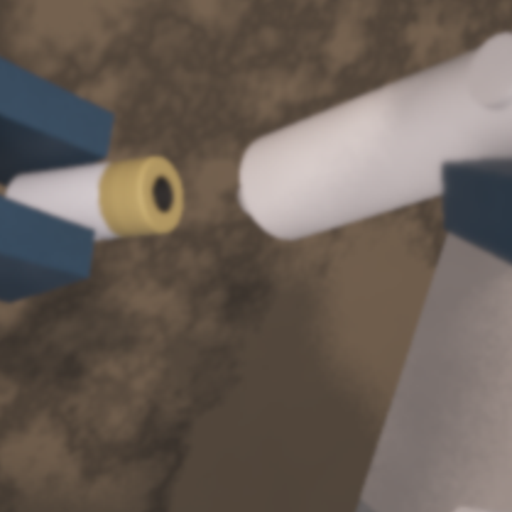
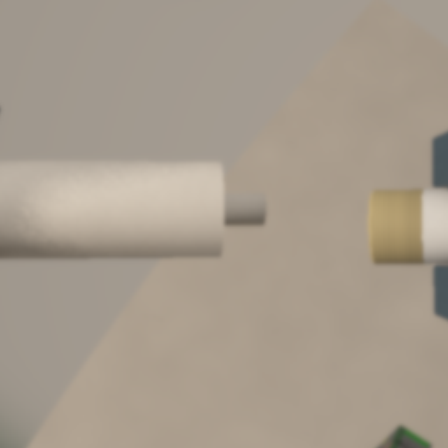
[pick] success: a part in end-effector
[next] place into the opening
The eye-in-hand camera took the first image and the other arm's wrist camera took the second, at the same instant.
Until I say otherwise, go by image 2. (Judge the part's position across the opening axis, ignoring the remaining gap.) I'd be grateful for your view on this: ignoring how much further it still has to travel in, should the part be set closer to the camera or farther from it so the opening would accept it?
farther
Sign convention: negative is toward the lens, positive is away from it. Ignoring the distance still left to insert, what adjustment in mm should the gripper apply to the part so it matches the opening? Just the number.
1.3
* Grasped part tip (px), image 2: [263, 209]
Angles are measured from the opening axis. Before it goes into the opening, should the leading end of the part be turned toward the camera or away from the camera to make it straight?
toward
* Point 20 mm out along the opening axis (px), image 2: [230, 229]
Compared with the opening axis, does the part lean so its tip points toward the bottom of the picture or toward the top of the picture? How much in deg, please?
1° down
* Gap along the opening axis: 14.8 mm
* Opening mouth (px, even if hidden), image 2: [372, 227]
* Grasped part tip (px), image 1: [251, 198]
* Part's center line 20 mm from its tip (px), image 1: [361, 158]
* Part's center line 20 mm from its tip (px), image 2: [118, 209]
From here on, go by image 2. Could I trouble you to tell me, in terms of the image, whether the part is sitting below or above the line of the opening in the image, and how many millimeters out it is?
Above, 2.6 mm
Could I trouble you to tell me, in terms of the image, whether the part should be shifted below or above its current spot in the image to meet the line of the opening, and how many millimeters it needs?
Below, 2.6 mm
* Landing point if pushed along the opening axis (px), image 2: [370, 207]
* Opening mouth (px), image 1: [163, 194]
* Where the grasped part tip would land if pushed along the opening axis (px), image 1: [154, 209]
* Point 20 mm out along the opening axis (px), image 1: [295, 178]
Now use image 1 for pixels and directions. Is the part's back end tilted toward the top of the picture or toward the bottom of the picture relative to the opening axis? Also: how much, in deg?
9° up
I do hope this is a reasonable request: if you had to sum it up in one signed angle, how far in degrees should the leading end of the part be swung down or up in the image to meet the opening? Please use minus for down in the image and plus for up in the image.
+9°
